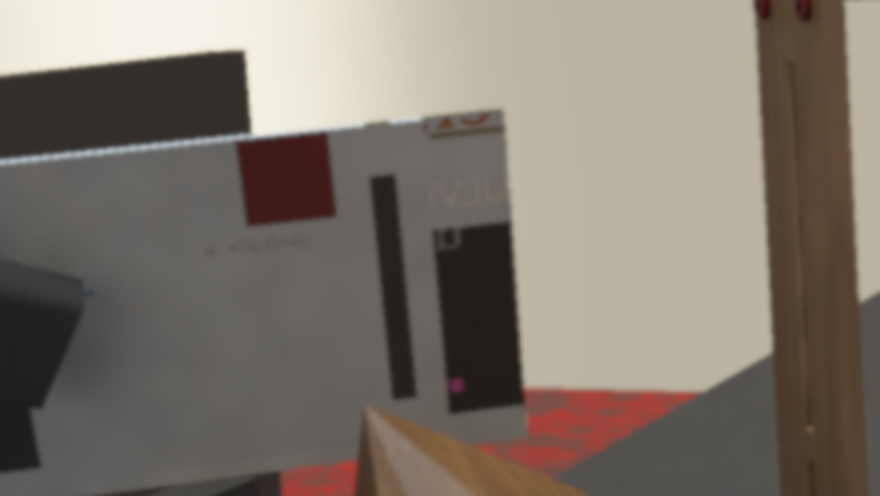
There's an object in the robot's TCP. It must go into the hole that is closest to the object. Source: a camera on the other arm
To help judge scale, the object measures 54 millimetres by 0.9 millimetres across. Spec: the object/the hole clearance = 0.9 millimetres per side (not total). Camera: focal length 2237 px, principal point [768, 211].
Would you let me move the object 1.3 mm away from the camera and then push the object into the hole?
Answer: No. Swing the object's rear end 8° toward the camera, pivoting on its leading end. Turn it 20° counterclockwise, as seen from its rear end. Then make that move, and slide it straight in.
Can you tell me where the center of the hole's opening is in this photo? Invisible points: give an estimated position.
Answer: [799, 248]
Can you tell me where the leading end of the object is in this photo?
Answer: [516, 278]
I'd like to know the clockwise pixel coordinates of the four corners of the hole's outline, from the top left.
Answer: [787, 65], [793, 66], [811, 429], [805, 426]
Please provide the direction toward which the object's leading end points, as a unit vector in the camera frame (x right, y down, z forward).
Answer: [0.97, -0.11, 0.20]
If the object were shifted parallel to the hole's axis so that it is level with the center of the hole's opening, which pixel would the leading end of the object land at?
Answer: [802, 249]
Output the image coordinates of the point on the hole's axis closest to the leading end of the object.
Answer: [514, 277]
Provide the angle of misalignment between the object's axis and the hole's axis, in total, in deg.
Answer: 8°
